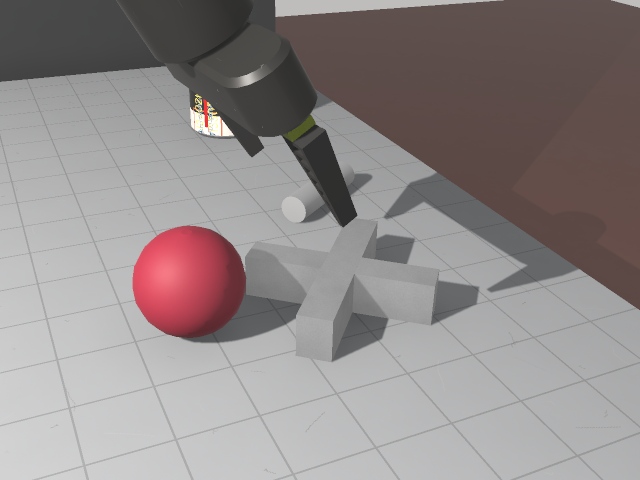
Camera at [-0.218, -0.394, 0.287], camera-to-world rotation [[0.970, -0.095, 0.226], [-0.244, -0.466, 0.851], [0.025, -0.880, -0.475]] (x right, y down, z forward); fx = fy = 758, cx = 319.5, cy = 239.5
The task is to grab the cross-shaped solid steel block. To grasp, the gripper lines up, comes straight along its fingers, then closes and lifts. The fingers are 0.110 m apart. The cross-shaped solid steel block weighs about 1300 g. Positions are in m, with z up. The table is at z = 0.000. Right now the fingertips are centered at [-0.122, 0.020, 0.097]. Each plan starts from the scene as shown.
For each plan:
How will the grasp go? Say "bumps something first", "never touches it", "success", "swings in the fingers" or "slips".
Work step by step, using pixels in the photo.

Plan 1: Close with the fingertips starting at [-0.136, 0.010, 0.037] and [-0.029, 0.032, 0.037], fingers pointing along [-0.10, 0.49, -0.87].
Open fingertips: [279, 277] and [425, 244]
Their height above the table: 0.037 m
Way in: clear.
Between the pads: nothing. They close 0.004 m short of it.
Answer: never touches it

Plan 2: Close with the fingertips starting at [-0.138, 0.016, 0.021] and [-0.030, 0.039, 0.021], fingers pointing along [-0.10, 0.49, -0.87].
Open fingertips: [274, 293] and [418, 259]
Their height above the table: 0.021 m
Way in: clear.
The fingers overlap it by 0.014 m from their tips.
They meet a corner or a slope.
That's too steep for friction to hold.
Answer: slips
